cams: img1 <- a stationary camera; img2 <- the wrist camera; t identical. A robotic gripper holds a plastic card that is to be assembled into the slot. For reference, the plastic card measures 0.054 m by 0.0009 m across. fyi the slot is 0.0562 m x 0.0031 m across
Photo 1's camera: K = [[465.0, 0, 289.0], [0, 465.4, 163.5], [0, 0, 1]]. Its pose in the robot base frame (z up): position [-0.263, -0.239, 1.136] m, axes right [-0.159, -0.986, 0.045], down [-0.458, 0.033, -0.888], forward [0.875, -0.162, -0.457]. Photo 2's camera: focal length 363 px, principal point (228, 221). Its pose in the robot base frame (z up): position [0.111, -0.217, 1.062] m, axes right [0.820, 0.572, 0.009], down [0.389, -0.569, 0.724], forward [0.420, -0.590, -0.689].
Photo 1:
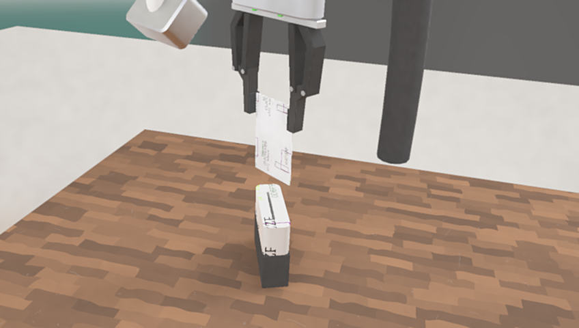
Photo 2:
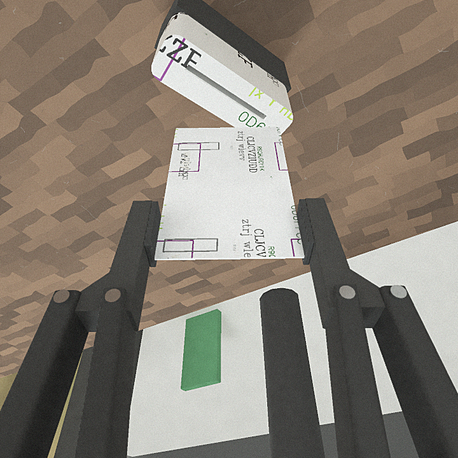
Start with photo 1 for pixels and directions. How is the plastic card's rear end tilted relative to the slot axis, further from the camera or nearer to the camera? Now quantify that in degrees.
0°
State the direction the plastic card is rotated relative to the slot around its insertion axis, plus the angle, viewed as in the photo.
counterclockwise, 36°
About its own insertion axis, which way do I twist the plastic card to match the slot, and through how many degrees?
Clockwise, through 36 degrees.
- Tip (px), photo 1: (272, 175)
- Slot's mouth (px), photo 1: (270, 204)
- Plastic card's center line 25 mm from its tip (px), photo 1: (272, 155)
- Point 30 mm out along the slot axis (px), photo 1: (271, 180)
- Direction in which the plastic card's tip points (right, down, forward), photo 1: [-0.05, 0.89, 0.46]
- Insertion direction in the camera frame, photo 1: [-0.05, 0.89, 0.46]
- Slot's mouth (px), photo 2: (228, 94)
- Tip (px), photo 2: (227, 128)
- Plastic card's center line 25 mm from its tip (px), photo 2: (227, 156)
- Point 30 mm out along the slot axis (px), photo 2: (228, 121)
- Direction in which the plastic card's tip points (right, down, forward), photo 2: [-0.01, -0.72, 0.69]
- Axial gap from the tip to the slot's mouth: 36 mm
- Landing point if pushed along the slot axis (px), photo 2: (227, 94)
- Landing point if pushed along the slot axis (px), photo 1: (271, 204)
